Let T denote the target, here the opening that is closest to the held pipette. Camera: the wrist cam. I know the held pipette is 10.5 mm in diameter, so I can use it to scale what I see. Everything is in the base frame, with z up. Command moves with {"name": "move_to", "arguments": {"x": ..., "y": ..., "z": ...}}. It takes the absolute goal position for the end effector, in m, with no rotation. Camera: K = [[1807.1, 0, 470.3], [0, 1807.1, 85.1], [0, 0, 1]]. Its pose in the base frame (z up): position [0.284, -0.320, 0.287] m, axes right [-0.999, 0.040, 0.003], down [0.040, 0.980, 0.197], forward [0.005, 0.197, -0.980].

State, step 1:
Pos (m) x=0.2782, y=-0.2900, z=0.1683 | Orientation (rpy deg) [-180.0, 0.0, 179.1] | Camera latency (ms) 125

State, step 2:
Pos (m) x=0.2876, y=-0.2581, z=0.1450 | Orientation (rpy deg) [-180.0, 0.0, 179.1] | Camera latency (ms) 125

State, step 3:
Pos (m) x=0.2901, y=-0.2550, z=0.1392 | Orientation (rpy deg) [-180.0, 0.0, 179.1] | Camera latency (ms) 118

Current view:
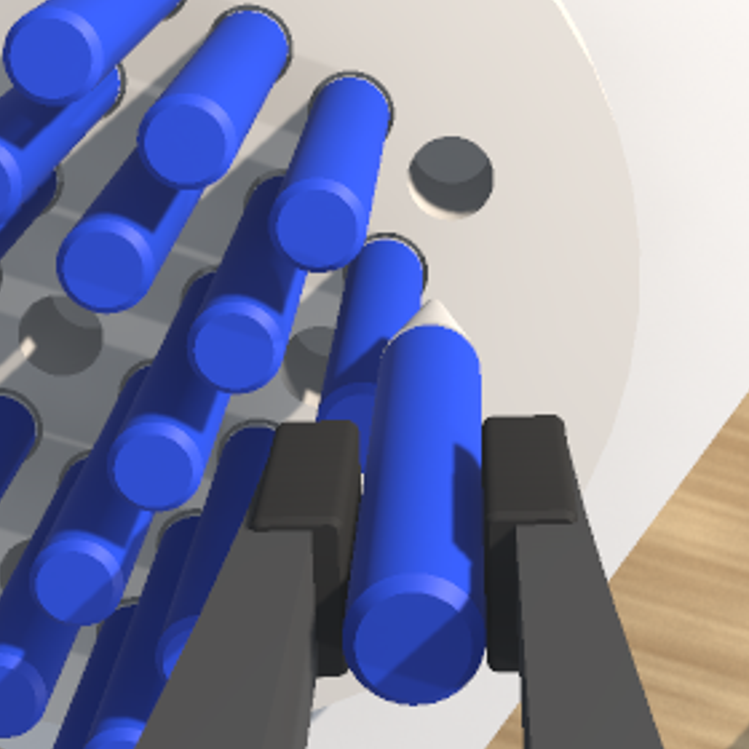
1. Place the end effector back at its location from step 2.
{"name": "move_to", "arguments": {"x": 0.2876, "y": -0.2581, "z": 0.1450}}
